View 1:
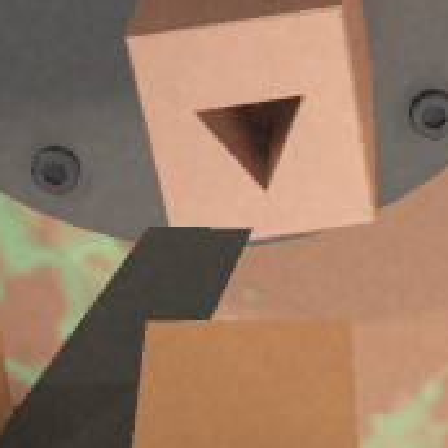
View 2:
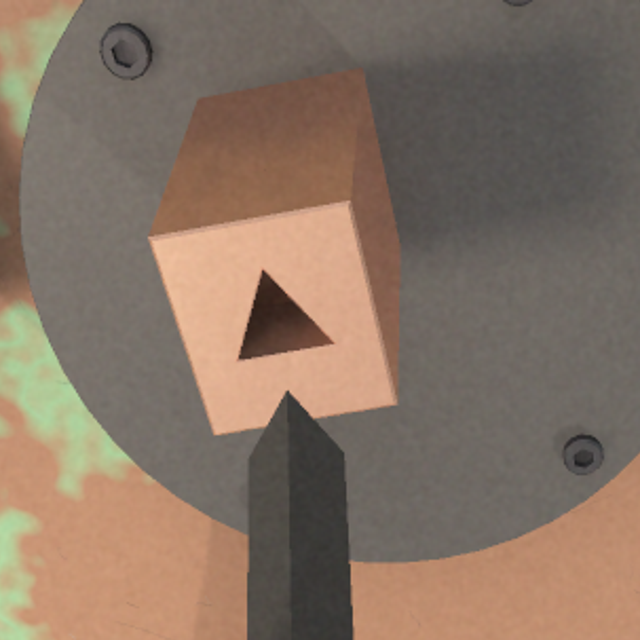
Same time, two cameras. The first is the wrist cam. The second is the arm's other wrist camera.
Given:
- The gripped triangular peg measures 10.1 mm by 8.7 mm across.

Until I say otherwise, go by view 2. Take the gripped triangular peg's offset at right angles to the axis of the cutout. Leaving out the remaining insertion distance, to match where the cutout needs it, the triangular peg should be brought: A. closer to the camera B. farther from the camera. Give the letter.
B
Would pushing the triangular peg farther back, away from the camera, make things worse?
No
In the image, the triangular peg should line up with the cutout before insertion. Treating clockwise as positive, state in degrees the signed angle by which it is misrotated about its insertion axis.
+8.8°
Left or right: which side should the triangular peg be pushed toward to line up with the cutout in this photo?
left
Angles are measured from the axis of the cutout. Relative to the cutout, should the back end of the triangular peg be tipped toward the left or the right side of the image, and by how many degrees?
Toward the left side, 5.8 degrees
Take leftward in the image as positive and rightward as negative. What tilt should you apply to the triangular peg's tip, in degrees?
-5.8°
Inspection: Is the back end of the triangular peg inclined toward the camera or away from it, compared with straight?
The back end is inclined 11.2° away from the camera.
